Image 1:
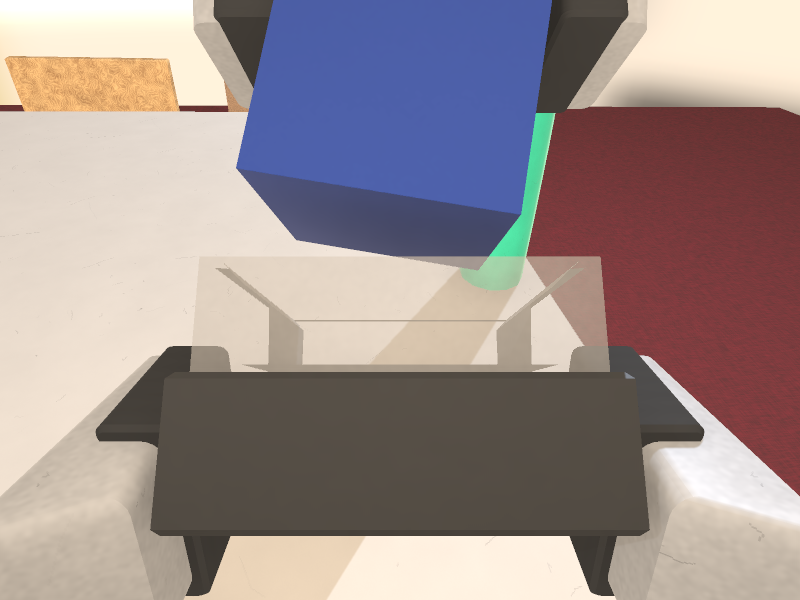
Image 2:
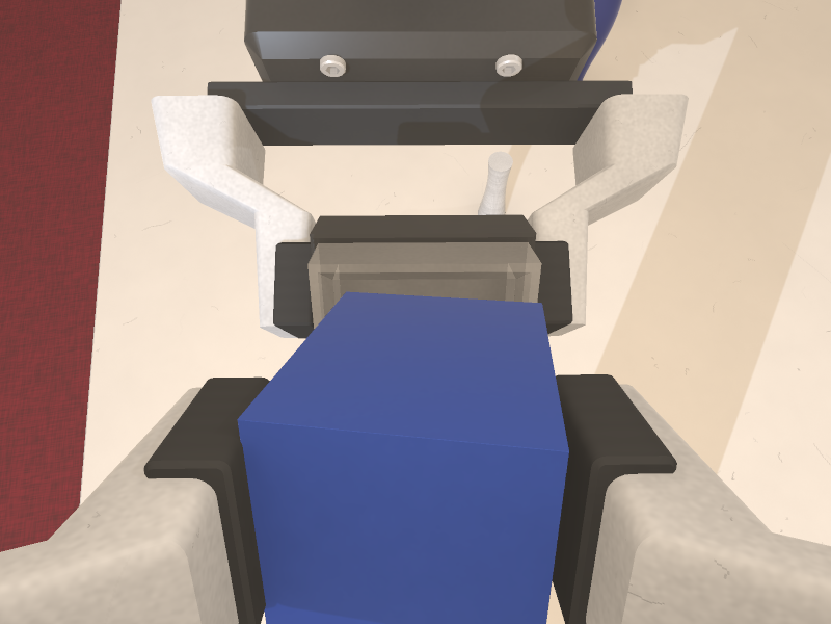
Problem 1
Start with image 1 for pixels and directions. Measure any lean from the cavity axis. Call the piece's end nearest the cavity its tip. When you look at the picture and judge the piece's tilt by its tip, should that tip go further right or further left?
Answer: The tip should go further right.

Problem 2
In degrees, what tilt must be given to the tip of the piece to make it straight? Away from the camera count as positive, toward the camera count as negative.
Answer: -4°

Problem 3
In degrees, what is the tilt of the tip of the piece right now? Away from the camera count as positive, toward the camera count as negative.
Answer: +4°

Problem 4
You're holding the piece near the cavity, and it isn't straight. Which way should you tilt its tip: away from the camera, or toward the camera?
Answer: toward

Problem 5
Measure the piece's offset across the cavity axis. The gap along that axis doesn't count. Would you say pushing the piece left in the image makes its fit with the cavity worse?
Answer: Yes

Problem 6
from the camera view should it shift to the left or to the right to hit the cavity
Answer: to the right

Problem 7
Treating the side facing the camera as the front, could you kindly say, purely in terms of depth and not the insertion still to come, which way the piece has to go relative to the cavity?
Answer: Toward the back

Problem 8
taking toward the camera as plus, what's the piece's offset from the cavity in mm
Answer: +1.6 mm

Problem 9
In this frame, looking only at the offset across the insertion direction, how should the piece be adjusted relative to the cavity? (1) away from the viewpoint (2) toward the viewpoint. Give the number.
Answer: 1
